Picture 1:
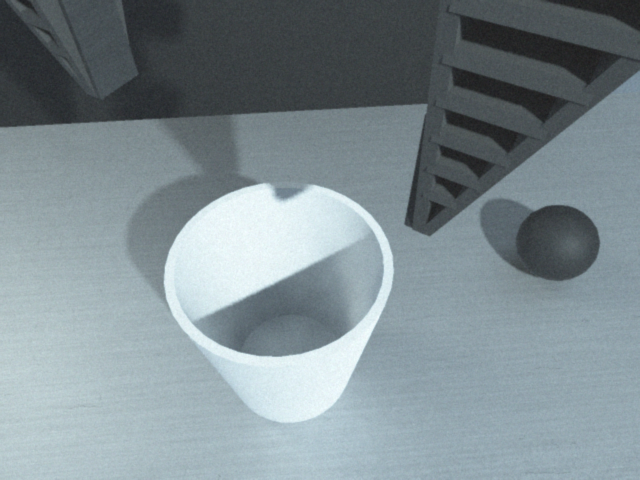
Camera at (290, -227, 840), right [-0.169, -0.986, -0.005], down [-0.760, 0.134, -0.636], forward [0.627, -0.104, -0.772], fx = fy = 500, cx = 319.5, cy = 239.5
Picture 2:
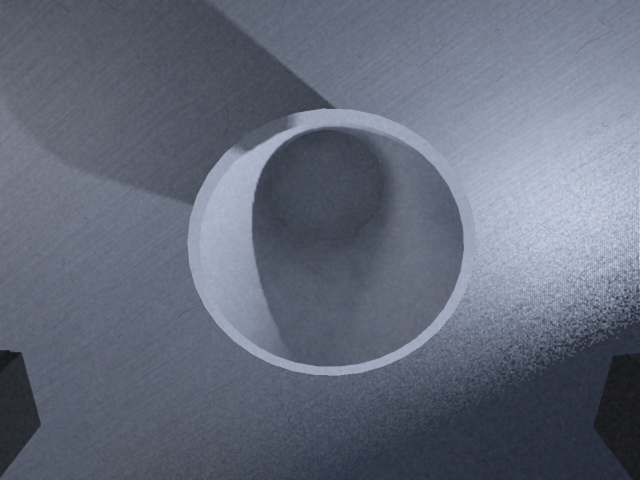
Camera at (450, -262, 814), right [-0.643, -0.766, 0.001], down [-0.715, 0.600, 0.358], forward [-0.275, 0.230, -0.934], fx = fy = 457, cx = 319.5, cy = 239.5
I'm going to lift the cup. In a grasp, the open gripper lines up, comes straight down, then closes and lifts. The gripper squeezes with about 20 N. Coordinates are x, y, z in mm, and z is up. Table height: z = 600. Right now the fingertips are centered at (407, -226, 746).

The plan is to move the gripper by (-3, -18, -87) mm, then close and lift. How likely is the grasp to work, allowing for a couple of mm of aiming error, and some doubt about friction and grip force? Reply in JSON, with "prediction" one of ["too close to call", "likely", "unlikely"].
{"prediction": "too close to call"}
